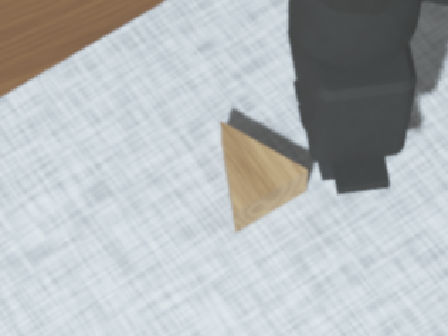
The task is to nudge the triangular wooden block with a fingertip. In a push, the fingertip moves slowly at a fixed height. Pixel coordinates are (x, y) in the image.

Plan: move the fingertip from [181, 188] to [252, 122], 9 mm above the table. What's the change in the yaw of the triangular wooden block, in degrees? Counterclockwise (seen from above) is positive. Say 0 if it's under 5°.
-41
